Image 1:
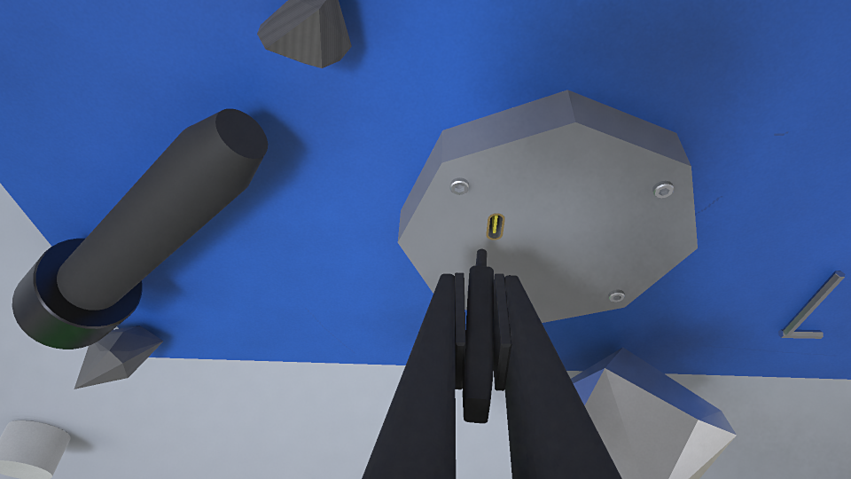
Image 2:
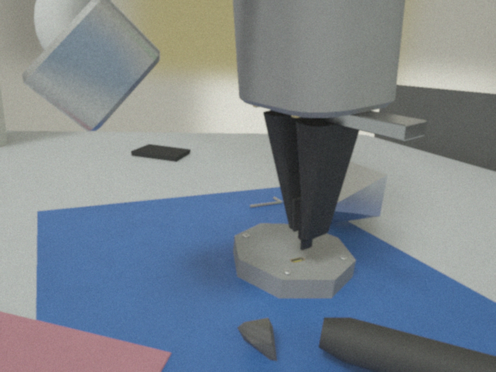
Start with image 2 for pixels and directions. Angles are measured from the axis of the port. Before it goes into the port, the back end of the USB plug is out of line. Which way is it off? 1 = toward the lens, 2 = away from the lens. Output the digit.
1
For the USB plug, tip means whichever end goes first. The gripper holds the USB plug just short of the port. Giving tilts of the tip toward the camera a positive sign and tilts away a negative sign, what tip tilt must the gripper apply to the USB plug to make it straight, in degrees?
+7°
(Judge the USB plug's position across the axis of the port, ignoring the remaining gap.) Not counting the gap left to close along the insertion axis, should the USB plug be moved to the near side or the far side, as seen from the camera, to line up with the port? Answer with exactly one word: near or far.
far
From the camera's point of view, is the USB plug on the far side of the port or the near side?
The near side
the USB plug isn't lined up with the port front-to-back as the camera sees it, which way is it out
forward, toward the camera
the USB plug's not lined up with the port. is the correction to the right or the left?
to the left
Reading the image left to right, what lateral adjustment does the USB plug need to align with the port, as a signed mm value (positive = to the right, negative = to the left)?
-4 mm
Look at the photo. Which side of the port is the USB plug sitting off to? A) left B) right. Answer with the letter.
B
